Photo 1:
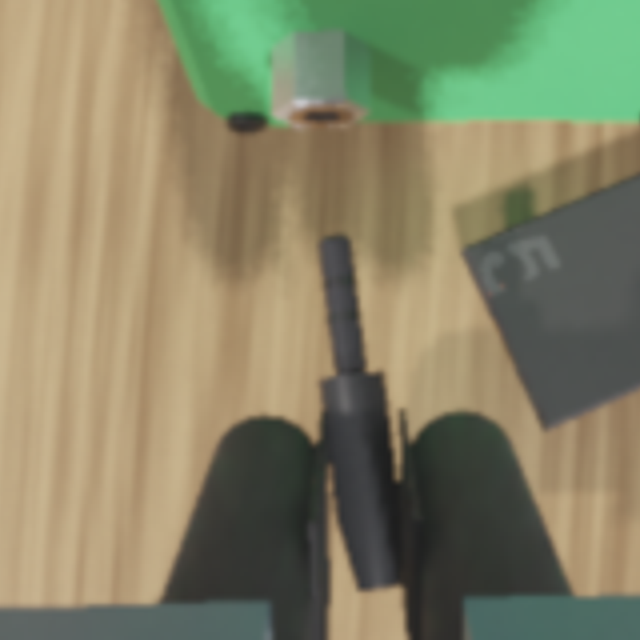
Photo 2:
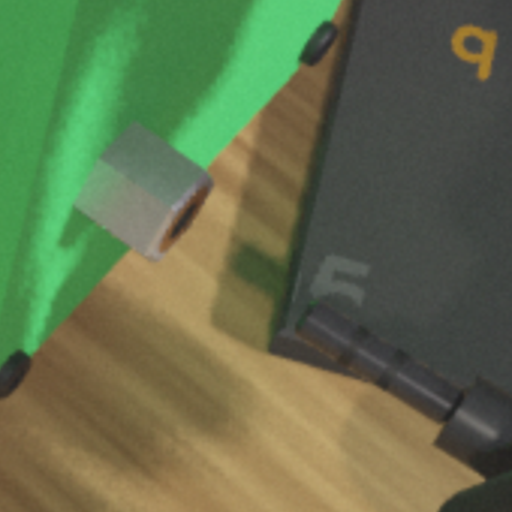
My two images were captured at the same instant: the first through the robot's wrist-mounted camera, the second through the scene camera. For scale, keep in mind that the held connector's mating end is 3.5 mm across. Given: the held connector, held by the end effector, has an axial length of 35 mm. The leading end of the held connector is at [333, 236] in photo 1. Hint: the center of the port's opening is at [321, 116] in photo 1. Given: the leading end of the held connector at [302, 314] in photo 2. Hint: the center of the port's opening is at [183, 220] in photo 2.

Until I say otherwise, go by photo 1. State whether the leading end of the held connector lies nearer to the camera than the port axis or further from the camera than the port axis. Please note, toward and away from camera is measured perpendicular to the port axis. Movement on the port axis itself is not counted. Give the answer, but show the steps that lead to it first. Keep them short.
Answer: Photo 1: tip at [333, 236], port at [321, 116]
Photo 2: tip at [302, 314], port at [183, 220]
Let g be the gap along the axis, d the offset away from photo 1's camera, and s the offset to the right in photo 1
s ≈ 0.9 mm
In photo 1 it looks 12.1 mm out along the axis: 0.95 g + 0.31 d = 12.1
In photo 2 it looks 0.7 mm across the axis (down is positive): 0.56 d - 0.83 s = 0.7
Solving: g = 11.9 mm, d = 2.6 mm
Answer: Further
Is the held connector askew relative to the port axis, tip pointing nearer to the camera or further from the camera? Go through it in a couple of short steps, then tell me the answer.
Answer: If it were straight, the held connector would be seen about 77° from end-on
It's seen about 81° from end-on
Its back end leans 81 - 77 = 4° further from the camera, so its tip points nearer to the camera
Answer: Nearer
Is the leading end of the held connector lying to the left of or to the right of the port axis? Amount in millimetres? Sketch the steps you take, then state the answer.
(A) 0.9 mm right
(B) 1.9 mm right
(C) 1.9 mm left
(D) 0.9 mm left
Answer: Tip at [333, 236], port at [321, 116]
Gap along the axis ≈ 11.8 mm
Pushed straight in, it lands at [330, 124]
Its miss has a component of 9.2 px to the right
Scale that way ≈ 10.01 px/mm
Offset = 9.2 / 10.01 = 0.9 mm
Answer: A
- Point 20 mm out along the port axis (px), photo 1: [325, 312]
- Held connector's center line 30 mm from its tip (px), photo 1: [371, 535]
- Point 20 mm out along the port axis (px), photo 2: [390, 364]
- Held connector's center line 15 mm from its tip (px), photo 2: [466, 416]
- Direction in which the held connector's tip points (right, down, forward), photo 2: [-0.81, -0.54, 0.23]
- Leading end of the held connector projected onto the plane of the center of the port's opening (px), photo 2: [183, 230]
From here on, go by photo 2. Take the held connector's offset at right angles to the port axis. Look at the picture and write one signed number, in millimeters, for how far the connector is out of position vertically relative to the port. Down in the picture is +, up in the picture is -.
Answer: +0.7 mm
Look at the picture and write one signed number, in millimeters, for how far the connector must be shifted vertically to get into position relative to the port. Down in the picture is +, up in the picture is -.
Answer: -0.7 mm
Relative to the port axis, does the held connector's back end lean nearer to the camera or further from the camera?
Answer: Further
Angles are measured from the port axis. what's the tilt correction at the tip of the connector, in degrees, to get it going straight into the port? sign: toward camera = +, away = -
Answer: -6°
